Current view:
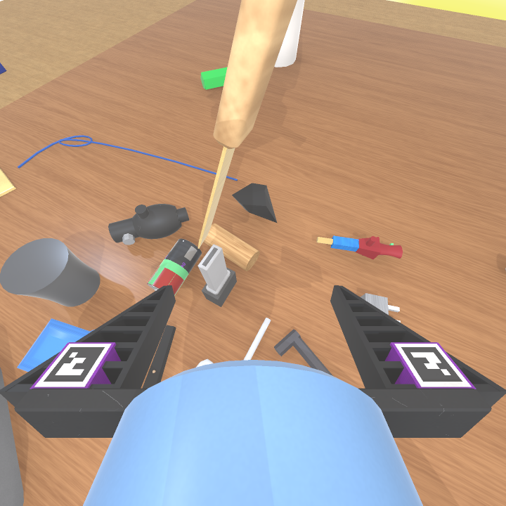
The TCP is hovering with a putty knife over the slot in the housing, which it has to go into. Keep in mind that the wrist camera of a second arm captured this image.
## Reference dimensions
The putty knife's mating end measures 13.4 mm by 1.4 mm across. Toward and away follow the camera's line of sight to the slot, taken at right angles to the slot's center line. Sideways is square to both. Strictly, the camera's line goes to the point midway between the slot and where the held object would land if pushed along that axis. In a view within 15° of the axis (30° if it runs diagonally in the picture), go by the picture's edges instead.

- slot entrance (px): (210, 256)
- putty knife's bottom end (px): (202, 241)
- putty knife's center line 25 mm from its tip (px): (210, 214)
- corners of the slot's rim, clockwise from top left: (214, 247), (218, 249), (205, 266), (201, 264)
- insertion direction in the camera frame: [-0.01, 0.47, 0.88]
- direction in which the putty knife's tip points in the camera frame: [-0.34, 0.53, 0.78]
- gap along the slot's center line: 15.4 mm
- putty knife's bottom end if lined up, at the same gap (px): (206, 245)
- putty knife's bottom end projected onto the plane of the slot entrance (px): (207, 253)

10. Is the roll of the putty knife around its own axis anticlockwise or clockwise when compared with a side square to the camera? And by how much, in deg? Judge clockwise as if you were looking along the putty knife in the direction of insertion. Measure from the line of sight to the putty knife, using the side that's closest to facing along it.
13 degrees clockwise

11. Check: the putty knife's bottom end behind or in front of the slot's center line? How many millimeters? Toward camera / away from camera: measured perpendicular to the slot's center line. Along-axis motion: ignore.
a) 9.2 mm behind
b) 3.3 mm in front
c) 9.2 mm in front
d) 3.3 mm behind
d

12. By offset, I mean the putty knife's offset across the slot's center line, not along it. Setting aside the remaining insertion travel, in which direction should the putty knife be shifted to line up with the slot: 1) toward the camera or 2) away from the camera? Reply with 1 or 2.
1

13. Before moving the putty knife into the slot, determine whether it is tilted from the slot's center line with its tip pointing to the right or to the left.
left

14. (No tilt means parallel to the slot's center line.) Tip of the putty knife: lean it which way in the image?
Right

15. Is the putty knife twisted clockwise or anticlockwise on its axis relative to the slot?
anticlockwise

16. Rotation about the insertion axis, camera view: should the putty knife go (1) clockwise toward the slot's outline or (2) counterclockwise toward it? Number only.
1
